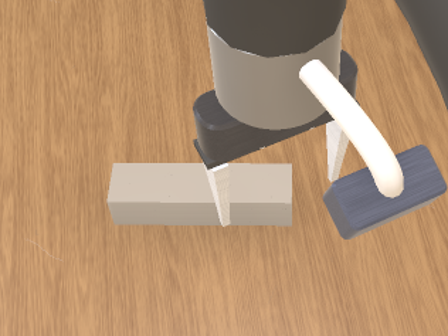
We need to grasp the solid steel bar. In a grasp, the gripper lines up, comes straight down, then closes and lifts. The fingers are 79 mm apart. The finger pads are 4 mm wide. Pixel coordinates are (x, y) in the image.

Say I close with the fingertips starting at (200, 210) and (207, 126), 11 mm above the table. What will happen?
A finger hits the solid steel bar on the way in.
